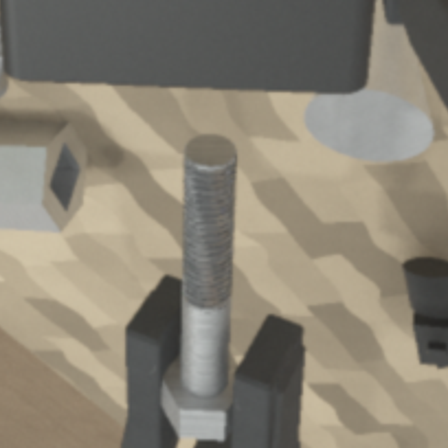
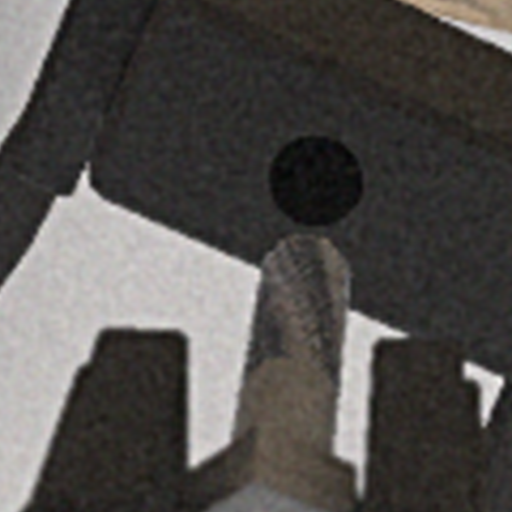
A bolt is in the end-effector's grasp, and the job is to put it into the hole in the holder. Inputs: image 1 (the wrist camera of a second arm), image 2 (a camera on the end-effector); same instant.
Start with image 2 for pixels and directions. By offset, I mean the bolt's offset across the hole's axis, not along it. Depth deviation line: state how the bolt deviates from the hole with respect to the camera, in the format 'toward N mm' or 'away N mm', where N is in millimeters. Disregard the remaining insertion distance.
away 2.5 mm
